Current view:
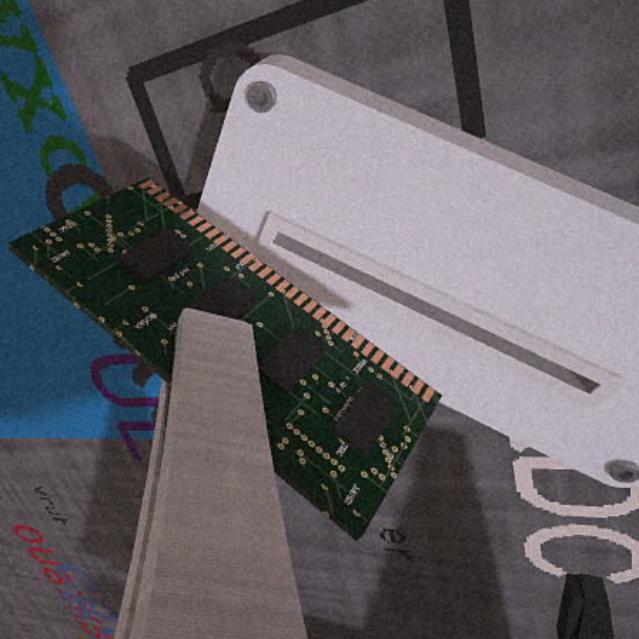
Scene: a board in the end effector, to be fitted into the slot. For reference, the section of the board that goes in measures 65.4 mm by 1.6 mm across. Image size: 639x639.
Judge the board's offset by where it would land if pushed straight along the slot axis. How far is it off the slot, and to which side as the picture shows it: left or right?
26.5 mm to the left
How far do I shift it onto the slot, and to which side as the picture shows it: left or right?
26.5 mm to the right
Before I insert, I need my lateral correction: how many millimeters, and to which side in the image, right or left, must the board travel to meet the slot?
26.5 mm, right
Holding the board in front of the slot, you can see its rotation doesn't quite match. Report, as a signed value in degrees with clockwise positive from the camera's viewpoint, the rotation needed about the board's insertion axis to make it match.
-4 degrees
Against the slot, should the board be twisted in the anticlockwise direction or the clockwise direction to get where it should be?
anticlockwise
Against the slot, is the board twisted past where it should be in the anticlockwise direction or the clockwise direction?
clockwise
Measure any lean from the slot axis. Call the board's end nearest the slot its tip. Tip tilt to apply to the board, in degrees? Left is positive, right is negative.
+13°
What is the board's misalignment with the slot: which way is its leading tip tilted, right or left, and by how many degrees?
Right, 13 degrees
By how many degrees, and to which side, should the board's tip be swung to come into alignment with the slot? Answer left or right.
13 degrees, left
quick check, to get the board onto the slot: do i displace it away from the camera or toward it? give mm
away from the camera, 5.9 mm
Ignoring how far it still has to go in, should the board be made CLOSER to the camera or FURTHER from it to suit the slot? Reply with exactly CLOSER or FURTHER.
FURTHER
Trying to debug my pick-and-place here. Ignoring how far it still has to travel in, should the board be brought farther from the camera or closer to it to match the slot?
Farther
